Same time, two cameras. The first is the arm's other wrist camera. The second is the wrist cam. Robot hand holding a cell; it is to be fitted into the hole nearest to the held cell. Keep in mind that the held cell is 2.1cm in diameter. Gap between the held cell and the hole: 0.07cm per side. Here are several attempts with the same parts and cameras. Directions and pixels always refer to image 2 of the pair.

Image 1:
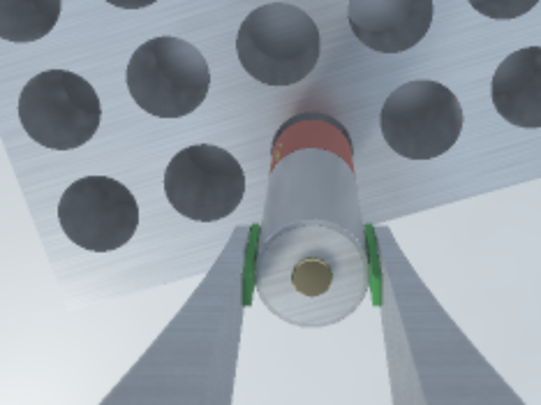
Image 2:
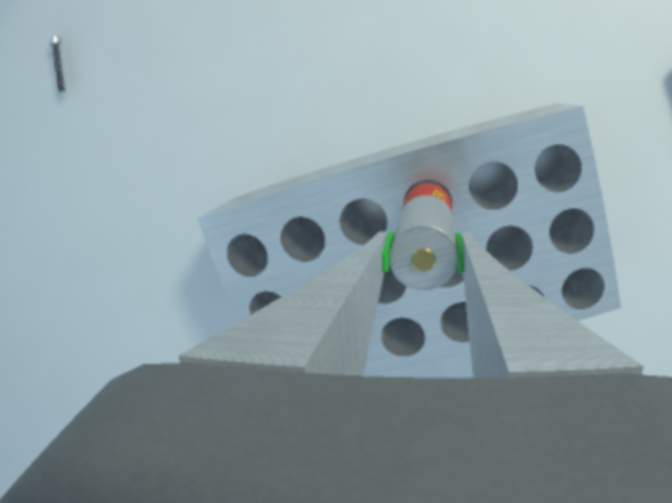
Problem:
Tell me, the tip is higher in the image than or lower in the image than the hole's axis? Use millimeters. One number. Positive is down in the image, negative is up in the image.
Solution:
0
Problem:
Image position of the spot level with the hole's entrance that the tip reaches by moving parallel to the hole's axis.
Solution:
[427, 204]
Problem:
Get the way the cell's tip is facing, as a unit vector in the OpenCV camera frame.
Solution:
[-0.01, -0.27, 0.96]

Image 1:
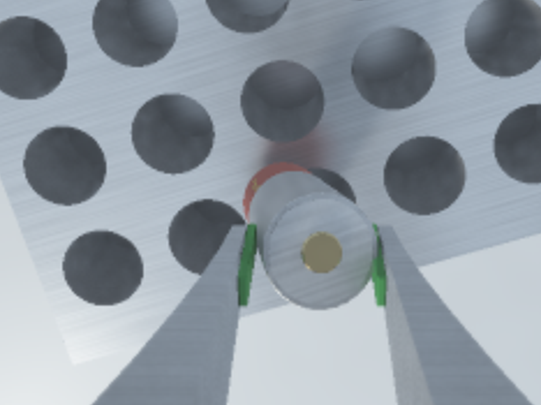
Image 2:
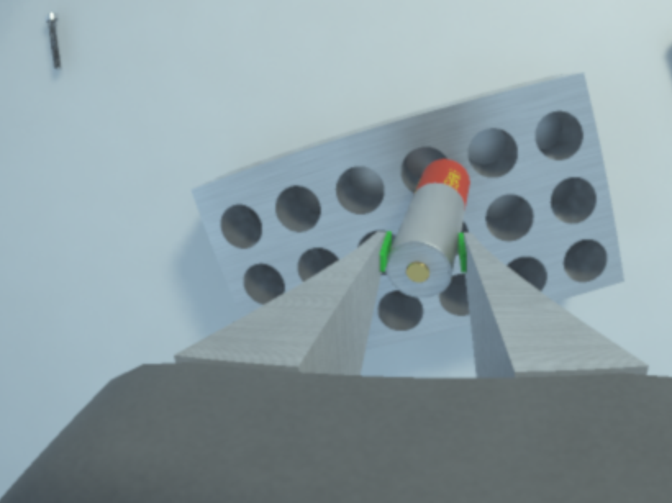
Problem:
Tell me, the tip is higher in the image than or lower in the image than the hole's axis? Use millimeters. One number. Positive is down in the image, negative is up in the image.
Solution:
4
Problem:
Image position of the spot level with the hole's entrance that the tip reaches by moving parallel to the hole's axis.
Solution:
[445, 179]
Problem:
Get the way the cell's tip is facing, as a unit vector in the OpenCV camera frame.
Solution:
[0.13, -0.48, 0.87]
